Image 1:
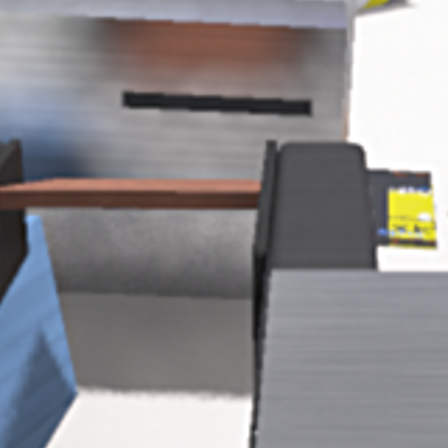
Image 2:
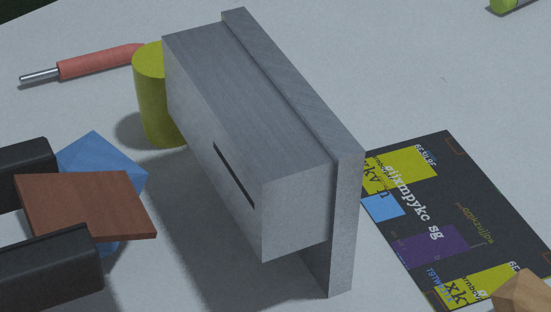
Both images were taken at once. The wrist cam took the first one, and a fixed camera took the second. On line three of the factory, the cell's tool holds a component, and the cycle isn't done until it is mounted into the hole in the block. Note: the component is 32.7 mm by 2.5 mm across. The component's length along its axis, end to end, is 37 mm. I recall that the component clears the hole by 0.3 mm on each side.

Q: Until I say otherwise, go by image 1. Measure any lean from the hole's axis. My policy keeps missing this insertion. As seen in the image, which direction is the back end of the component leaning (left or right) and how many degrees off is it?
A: Left, 6.0 degrees
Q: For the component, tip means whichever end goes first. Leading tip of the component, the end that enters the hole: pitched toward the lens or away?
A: Away
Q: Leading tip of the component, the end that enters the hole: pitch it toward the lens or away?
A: Toward the lens
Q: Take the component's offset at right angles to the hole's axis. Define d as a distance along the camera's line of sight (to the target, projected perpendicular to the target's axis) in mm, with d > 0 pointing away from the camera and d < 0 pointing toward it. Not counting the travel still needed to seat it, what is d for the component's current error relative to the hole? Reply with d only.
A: 6
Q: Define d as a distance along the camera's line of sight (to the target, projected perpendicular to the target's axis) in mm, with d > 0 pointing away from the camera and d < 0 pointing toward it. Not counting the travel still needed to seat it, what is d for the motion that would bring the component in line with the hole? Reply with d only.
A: -6
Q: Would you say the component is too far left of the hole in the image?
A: Yes
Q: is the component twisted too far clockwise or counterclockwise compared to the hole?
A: counterclockwise
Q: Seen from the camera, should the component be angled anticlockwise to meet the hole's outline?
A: No
